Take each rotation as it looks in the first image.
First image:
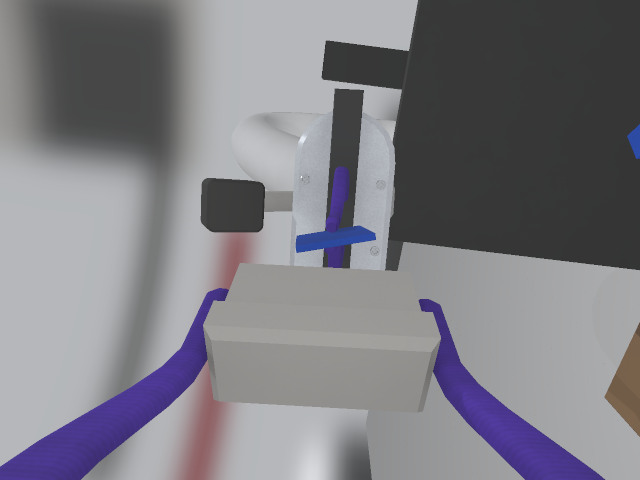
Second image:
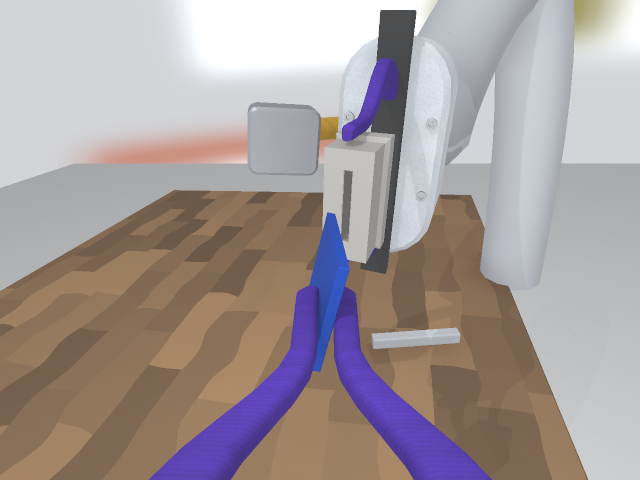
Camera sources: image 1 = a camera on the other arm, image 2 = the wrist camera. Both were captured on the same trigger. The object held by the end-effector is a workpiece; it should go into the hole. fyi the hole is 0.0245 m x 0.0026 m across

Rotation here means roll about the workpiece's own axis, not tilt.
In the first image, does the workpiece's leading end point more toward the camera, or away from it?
toward
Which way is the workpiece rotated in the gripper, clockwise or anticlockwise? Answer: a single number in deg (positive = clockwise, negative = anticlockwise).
-13
